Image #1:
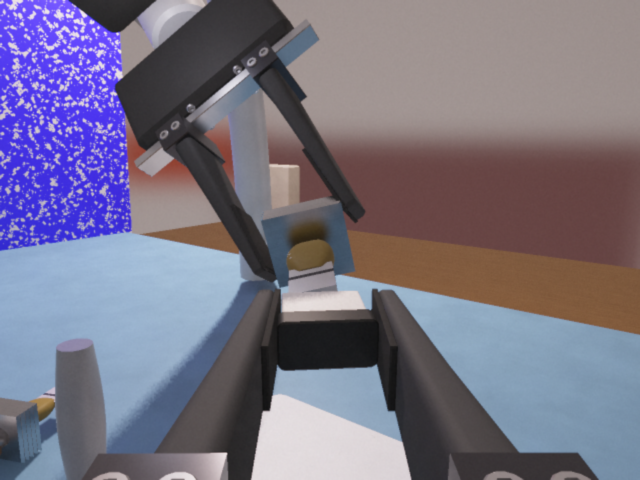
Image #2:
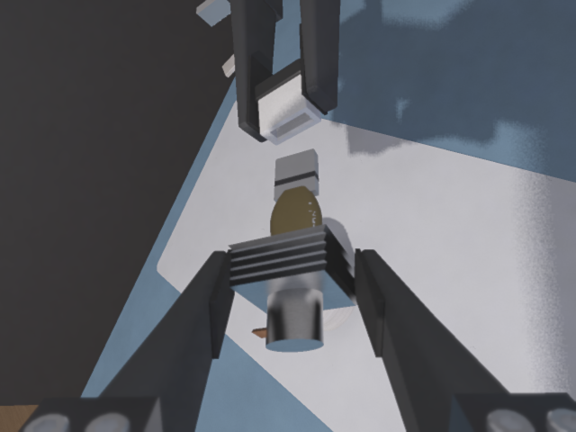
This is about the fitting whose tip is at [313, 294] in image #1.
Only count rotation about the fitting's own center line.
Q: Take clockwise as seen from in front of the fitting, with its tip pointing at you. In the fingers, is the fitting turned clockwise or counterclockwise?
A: clockwise
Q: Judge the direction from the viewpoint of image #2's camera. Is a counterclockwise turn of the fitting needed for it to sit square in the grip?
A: no
